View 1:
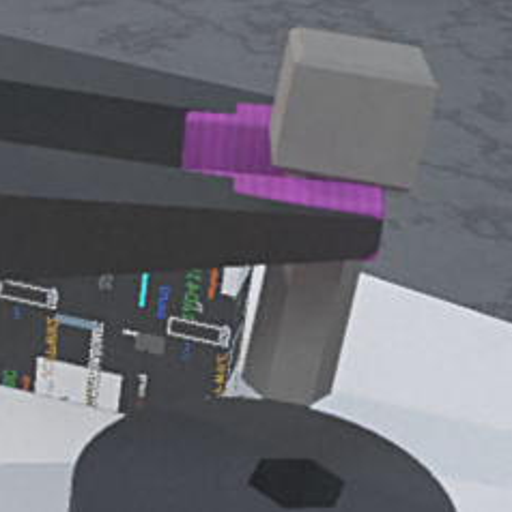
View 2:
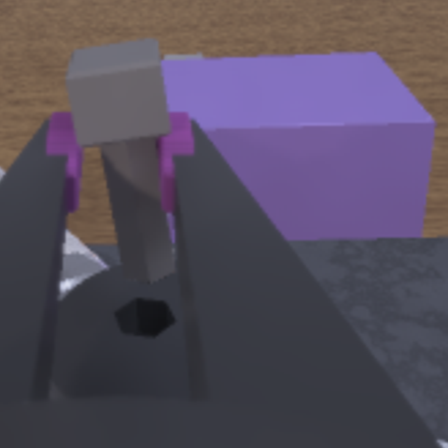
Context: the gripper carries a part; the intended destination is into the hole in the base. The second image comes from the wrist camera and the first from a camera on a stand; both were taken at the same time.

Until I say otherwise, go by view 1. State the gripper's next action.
Tilt the part's top 3 degrees left and 6 degrees towards the camera, pivoting on its tip. Roll it 14 degrees counterclockwise, as seen from its top. Move the part 4.2 mm right and 2.2 mm away from the camera. Then push it straight in.
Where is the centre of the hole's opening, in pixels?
(296, 482)
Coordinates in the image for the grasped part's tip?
(285, 389)
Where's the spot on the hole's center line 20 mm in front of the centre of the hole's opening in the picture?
(316, 371)
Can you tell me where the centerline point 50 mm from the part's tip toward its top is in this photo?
(359, 66)
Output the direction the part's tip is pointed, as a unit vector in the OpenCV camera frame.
[-0.15, 0.90, 0.40]
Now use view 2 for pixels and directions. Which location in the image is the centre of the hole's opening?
(144, 317)
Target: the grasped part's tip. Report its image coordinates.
(149, 269)
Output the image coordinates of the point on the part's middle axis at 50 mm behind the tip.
(114, 64)
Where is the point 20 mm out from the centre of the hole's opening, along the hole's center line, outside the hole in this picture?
(141, 248)
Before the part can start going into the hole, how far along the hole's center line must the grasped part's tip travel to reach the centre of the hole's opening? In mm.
17.2 mm
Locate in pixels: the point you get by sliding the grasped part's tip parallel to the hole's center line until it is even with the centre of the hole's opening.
(152, 328)
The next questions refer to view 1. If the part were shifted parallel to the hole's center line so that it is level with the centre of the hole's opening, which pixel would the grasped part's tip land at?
(268, 485)
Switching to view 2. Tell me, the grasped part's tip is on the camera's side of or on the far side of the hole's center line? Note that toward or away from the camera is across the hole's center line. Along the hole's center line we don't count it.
camera's side
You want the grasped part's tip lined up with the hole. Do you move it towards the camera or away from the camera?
away
